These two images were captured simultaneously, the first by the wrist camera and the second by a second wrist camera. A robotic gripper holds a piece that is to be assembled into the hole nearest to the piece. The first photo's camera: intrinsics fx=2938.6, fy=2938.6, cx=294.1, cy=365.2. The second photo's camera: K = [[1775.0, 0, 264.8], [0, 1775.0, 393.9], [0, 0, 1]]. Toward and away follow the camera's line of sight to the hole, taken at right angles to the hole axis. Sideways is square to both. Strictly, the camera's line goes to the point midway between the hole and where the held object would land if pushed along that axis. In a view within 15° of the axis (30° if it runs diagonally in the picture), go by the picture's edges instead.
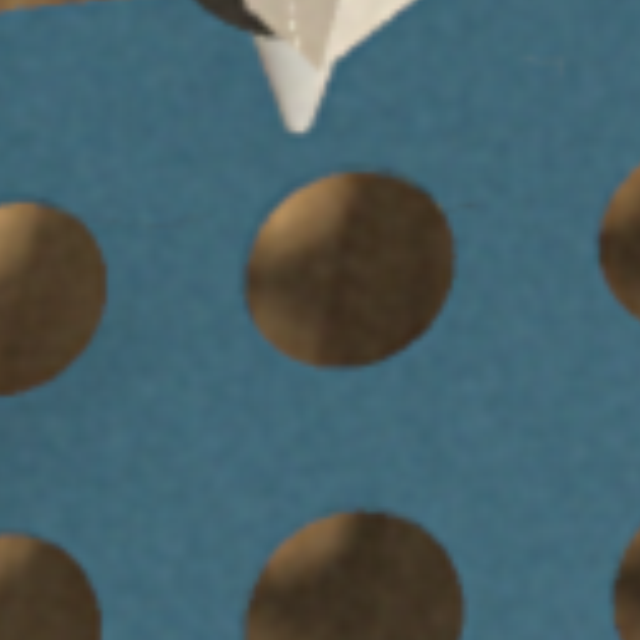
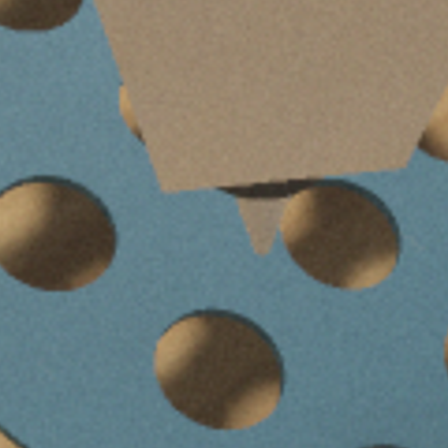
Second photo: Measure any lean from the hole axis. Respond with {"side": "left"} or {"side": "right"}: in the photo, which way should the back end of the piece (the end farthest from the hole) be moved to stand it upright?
{"side": "right"}

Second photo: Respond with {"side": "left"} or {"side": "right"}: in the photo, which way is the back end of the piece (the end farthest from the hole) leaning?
{"side": "left"}

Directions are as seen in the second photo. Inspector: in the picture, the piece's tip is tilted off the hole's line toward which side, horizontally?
Right

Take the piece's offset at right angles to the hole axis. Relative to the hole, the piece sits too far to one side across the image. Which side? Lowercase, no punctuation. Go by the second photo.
left
